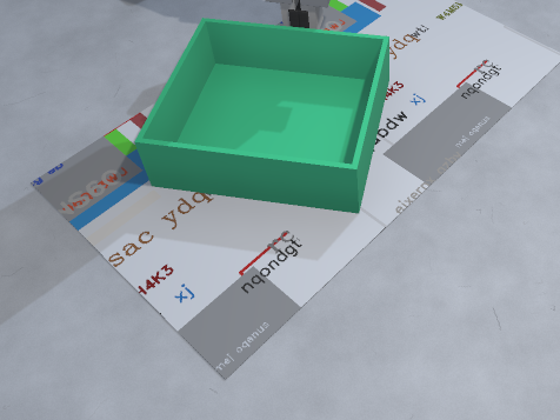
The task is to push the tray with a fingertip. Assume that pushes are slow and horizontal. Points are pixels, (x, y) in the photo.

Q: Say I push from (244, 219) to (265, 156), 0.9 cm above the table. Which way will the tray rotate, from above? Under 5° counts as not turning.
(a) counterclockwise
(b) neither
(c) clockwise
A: b
